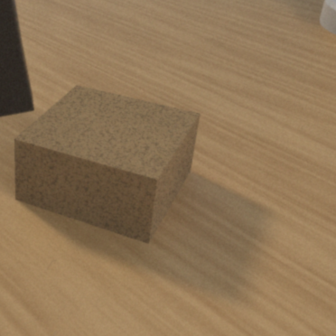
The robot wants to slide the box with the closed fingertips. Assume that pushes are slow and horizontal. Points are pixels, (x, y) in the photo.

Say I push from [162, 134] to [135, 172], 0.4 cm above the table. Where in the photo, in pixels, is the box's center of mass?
[108, 156]

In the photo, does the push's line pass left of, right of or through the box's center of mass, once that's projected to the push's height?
Right of it

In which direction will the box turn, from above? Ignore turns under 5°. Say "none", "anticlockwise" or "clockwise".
clockwise
